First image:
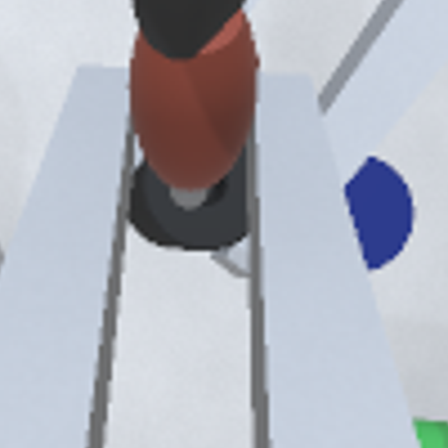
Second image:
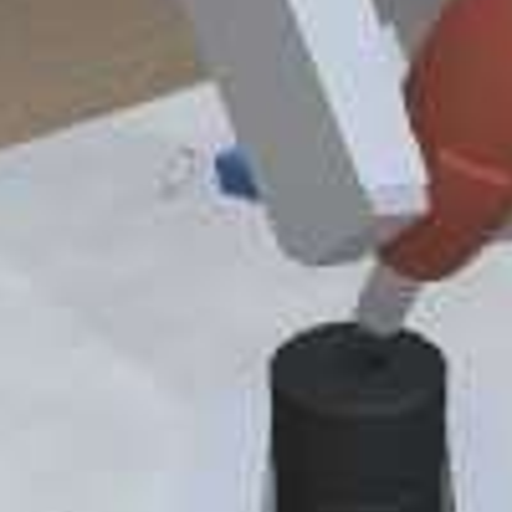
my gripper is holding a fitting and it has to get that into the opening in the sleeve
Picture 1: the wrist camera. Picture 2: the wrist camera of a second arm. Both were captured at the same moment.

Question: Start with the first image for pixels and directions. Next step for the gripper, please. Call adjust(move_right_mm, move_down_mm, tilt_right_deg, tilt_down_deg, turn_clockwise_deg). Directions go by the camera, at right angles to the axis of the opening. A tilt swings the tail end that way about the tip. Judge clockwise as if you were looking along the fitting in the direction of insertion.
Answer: adjust(2.4, -0.8, 7, 23, 0)
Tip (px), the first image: x=189, y=191
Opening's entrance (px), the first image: x=206, y=184
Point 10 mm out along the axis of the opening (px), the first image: x=223, y=180
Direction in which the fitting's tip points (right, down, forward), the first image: [-0.01, 0.58, 0.82]
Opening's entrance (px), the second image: x=358, y=361
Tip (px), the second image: x=377, y=317
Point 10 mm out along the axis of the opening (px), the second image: x=359, y=247
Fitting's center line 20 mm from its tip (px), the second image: x=475, y=122
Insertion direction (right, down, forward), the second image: [0.00, 0.88, 0.48]
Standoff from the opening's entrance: 2.9 mm
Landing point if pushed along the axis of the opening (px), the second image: x=376, y=348
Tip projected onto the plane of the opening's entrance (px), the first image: x=184, y=192
